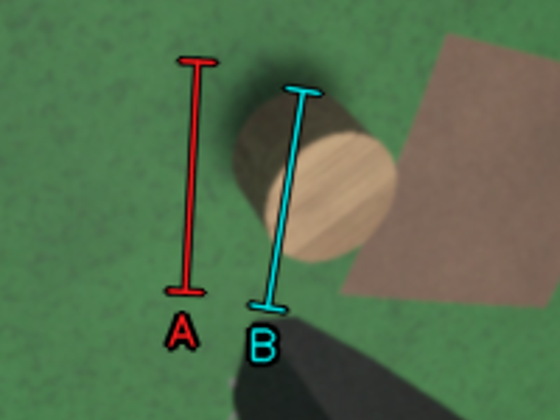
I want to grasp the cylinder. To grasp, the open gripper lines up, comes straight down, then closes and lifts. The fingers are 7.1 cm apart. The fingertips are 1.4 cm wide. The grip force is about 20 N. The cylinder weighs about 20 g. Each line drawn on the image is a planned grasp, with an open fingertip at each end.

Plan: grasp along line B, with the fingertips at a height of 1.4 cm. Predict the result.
It's held firmly, and lifts cleanly.
